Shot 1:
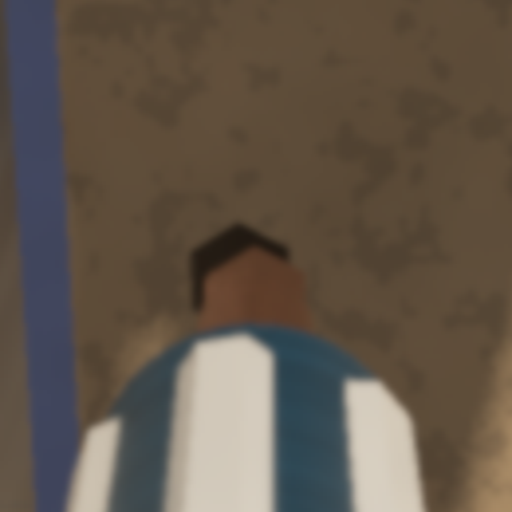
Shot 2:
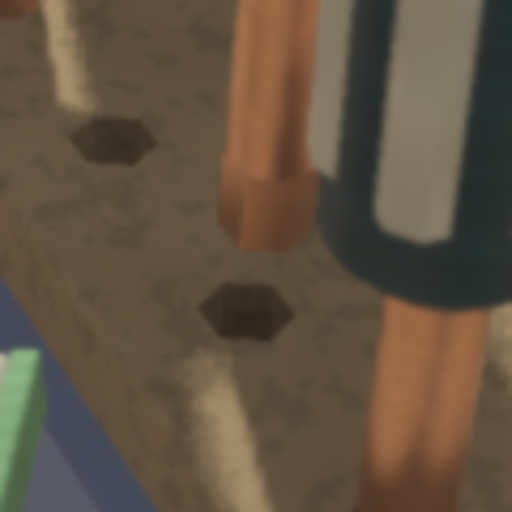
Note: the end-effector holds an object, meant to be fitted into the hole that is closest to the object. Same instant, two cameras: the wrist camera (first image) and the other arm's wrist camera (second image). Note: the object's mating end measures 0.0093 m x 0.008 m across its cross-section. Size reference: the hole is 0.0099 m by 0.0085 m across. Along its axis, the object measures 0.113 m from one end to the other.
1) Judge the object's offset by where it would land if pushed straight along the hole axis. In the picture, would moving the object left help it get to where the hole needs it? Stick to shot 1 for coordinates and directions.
Yes
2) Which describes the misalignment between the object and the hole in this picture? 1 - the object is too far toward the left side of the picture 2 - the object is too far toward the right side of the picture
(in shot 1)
2
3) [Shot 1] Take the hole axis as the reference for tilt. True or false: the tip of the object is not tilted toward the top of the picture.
False
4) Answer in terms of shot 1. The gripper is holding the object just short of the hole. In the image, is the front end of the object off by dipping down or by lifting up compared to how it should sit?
up
